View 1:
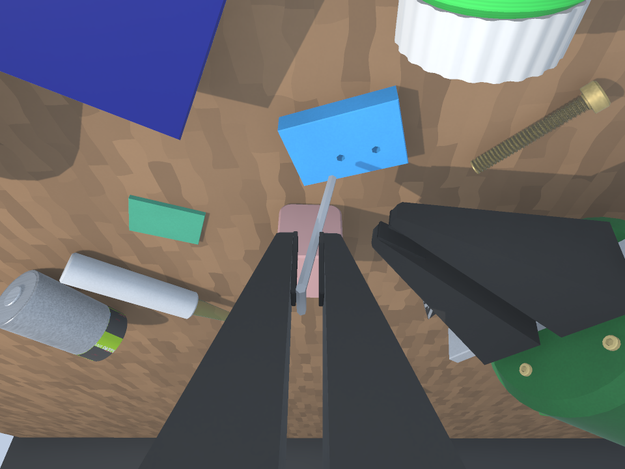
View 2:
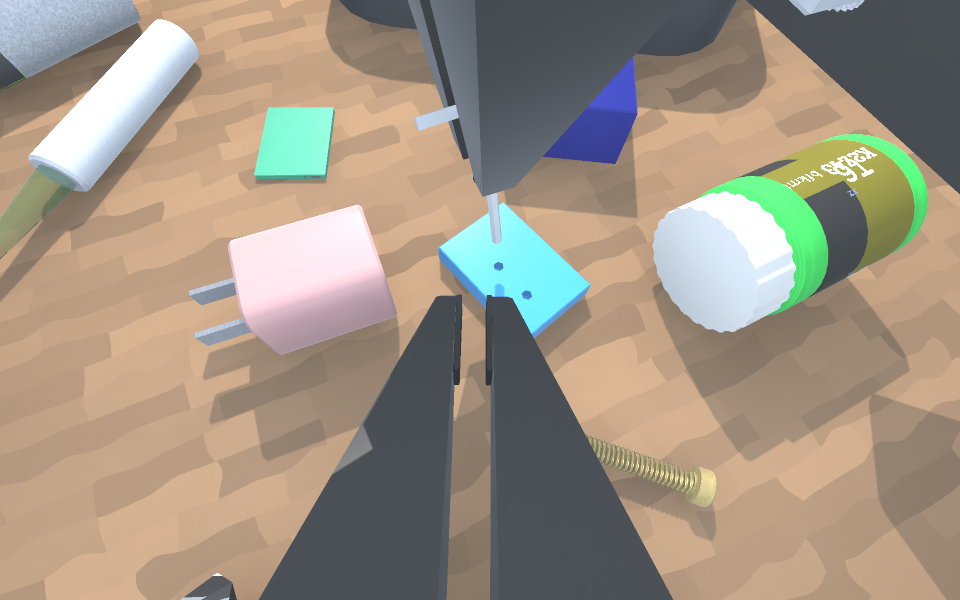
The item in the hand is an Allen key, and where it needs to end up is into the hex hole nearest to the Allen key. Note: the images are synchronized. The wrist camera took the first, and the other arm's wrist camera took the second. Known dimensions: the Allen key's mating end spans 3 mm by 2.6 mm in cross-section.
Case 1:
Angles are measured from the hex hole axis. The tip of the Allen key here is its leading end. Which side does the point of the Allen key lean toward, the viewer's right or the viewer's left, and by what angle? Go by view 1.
The viewer's right, 13°

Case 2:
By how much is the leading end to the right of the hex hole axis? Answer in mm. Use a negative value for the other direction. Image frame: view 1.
-3

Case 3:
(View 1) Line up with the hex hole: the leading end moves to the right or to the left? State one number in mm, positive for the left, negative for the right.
-3

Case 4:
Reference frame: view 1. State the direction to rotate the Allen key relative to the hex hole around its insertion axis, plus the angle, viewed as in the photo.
counterclockwise, 19°

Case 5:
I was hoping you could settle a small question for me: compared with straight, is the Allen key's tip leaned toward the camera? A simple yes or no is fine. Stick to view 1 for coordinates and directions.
Yes
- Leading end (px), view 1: x=332, y=177
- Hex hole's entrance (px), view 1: x=340, y=157
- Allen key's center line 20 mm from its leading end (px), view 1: x=319, y=225
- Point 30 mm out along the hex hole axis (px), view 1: x=344, y=225
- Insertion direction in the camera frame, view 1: [0.01, -0.81, 0.59]
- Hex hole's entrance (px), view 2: x=498, y=266
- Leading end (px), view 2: x=497, y=240
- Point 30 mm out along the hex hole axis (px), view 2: x=507, y=206
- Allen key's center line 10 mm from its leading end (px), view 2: x=494, y=215
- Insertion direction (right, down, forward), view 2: [-0.04, 0.42, 0.91]
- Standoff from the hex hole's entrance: 10 mm
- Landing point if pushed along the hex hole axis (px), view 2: x=494, y=258
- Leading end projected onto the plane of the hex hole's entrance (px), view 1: x=332, y=157

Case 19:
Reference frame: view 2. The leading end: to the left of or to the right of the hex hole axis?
Left
